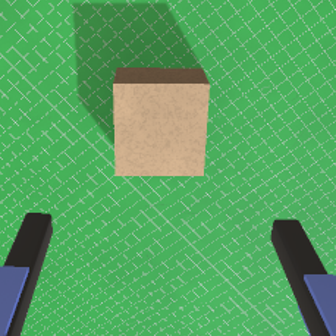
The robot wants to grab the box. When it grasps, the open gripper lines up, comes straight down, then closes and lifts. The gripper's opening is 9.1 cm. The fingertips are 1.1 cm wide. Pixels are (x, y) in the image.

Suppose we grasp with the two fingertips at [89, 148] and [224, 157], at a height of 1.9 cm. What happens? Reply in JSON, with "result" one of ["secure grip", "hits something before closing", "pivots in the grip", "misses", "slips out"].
{"result": "secure grip"}
